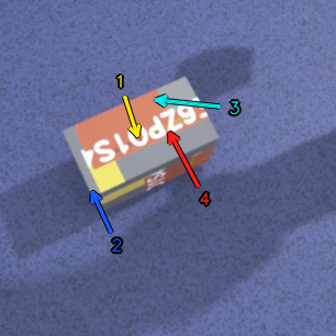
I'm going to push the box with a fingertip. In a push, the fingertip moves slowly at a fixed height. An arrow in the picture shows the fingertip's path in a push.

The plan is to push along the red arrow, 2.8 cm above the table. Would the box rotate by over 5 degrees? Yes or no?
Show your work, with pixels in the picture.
The push goes from (197, 185) to (169, 133).
In the picture, it goes mostly up.
The center of mass is at (141, 147).
The push's line passes right of the center of mass.
Pushing up, right of the center of mass, turns it counterclockwise.
Answer: Yes
